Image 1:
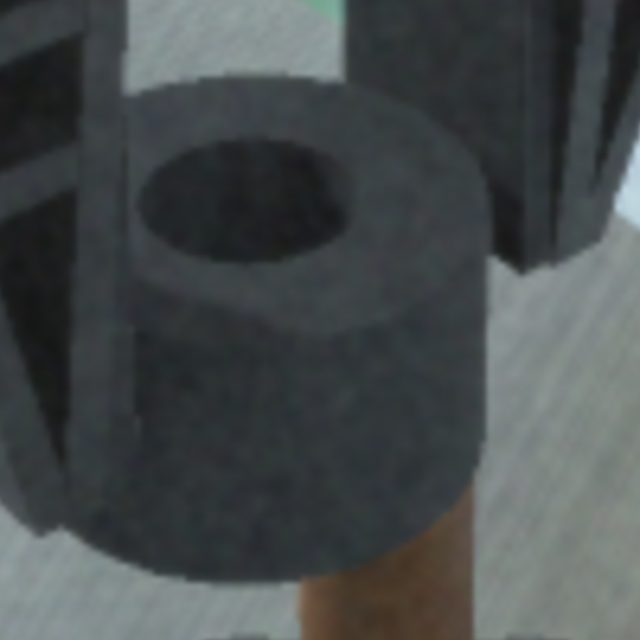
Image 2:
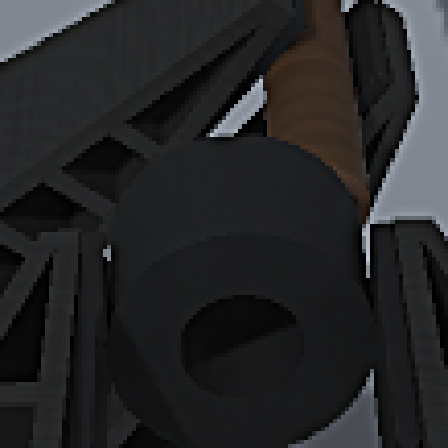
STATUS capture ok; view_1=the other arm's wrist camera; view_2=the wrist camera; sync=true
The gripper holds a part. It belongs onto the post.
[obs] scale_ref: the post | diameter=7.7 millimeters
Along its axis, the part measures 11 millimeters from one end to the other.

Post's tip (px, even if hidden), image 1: [386, 417]
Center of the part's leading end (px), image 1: [253, 431]
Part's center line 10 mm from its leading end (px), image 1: [250, 220]
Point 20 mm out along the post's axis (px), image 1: [386, 5]
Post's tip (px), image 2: [322, 216]
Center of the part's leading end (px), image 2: [235, 238]
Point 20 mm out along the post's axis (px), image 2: [344, 422]
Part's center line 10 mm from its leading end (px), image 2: [241, 336]
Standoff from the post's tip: 2.5 mm
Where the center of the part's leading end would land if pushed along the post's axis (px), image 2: [234, 216]
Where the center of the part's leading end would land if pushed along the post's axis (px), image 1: [253, 480]
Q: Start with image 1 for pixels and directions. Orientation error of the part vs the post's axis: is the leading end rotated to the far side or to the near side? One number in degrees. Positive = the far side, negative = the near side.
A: -1
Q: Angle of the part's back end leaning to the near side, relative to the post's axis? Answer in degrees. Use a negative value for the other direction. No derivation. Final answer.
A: -1
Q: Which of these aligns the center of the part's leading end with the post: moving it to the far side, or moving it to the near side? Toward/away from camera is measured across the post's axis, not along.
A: Far side
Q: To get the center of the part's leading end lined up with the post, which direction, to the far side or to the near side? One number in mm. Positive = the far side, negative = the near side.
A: 3.9
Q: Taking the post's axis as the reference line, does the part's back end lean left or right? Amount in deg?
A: 0°
